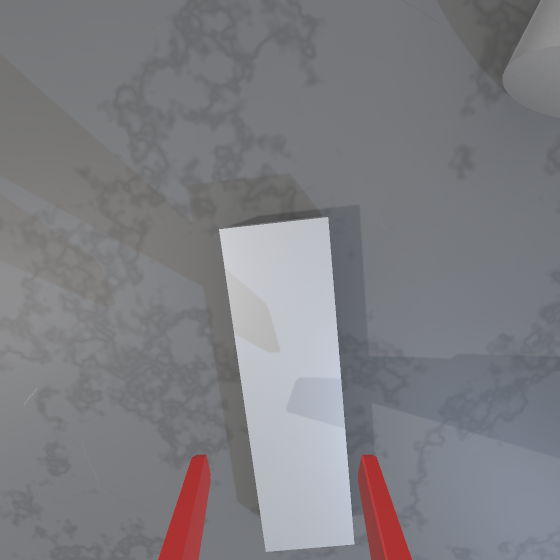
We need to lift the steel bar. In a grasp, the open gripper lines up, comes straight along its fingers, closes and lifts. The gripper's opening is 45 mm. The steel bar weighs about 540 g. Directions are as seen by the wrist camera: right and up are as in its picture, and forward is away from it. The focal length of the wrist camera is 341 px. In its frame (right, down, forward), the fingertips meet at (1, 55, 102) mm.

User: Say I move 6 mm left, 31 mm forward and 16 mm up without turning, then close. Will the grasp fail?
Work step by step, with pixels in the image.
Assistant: Open fingertips: (208, 379) and (324, 378)
Their height above the table: 9 mm
Way in: a finger hits the steel bar at (325, 401).
Answer: Yes.

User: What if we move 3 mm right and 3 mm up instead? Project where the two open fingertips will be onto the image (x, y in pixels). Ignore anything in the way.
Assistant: (219, 456) and (369, 455)

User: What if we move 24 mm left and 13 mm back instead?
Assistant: (105, 491) and (278, 491)

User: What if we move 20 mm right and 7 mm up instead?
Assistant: (274, 440) and (425, 440)

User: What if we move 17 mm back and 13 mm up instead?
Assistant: (194, 448) and (375, 447)
